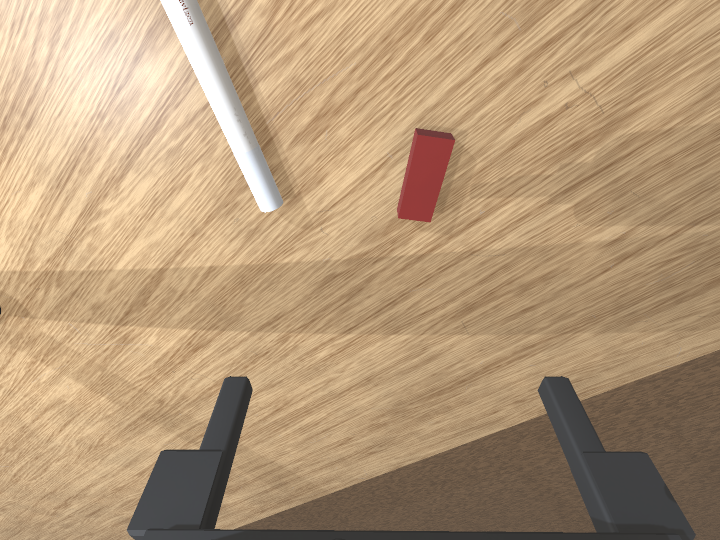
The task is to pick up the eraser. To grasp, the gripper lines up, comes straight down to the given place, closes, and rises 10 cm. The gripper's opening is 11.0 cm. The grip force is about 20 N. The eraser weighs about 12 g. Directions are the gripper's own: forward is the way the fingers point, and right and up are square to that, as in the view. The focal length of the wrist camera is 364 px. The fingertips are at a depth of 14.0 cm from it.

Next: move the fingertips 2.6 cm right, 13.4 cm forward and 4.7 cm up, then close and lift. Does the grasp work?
Yes.

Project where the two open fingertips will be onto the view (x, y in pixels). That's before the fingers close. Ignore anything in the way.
(334, 140) and (520, 137)

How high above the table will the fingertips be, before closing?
0.8 cm

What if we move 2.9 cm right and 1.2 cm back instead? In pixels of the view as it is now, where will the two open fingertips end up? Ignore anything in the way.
(323, 408) and (632, 408)

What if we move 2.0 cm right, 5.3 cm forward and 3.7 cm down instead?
(323, 339) and (519, 338)

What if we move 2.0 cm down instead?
(261, 408) and (524, 408)

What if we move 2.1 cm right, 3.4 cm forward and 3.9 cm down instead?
(322, 369) and (532, 368)
